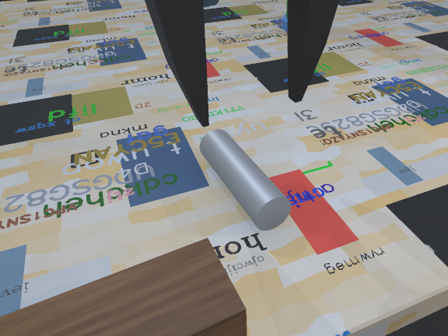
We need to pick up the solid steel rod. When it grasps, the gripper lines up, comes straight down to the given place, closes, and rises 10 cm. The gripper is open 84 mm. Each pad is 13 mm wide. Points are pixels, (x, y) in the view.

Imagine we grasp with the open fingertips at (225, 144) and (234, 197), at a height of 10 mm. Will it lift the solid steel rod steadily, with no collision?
No.
